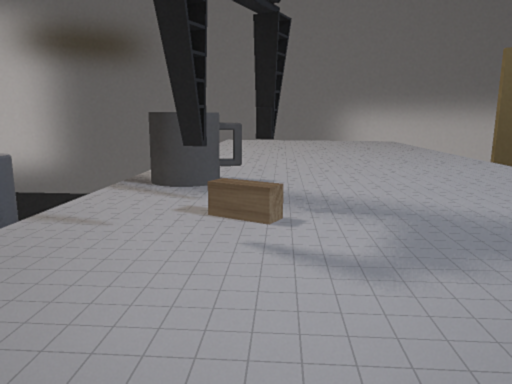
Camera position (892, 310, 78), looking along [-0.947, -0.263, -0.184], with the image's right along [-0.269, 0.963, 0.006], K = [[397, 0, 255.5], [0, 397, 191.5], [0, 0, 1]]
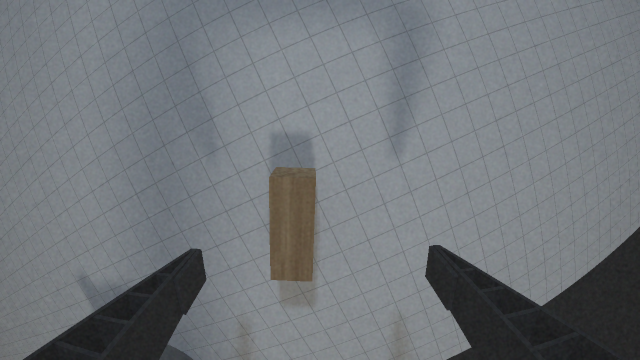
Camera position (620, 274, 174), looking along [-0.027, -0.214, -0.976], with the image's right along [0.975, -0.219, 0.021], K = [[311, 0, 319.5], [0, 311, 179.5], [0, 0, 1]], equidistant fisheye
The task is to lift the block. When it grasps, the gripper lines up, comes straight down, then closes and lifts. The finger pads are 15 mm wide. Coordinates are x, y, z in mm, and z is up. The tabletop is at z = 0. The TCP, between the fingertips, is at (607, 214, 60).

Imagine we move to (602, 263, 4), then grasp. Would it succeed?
No.
